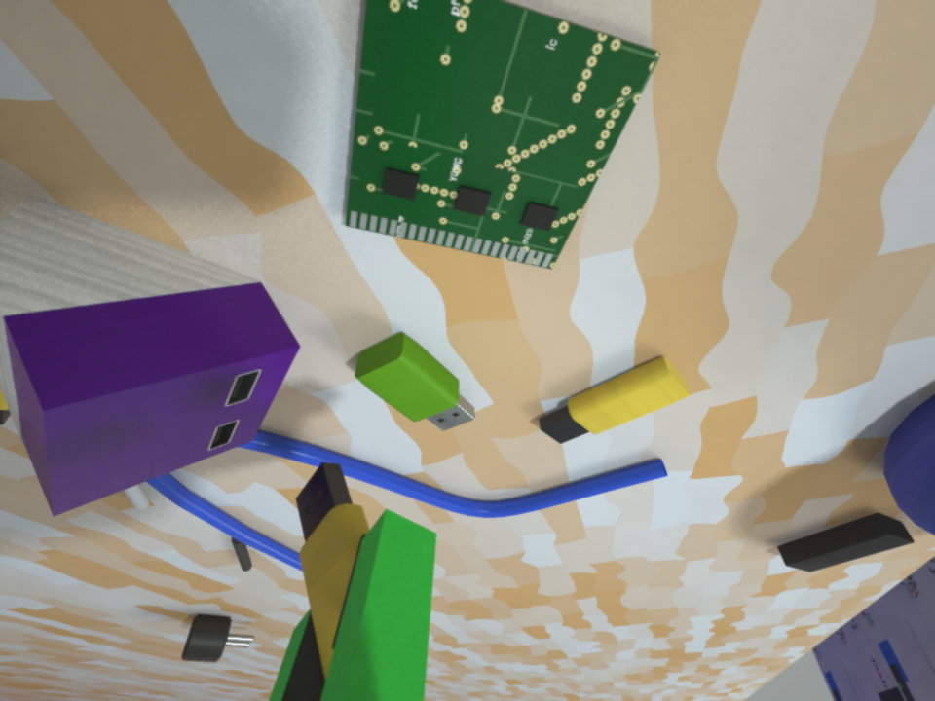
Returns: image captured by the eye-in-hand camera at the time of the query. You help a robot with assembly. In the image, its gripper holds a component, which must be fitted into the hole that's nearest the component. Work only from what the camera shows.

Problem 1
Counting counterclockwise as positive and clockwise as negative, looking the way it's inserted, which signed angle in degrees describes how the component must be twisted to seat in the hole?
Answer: 16°
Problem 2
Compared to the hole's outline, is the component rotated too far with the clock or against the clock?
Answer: with
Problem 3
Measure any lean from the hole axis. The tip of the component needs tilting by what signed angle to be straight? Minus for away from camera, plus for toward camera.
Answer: +25°
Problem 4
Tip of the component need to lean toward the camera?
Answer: Yes
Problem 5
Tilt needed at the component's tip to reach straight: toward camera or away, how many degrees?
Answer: Toward, 25°
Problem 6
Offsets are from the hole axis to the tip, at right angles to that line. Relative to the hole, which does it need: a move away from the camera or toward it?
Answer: toward
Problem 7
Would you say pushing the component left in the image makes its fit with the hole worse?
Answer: No
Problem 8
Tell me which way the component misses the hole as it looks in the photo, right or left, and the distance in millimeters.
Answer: Right, 3.9 millimeters
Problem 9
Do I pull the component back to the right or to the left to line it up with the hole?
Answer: left
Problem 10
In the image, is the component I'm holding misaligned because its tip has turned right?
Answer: Yes
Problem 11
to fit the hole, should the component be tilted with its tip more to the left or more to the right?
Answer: left
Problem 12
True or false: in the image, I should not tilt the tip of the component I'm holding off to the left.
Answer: False
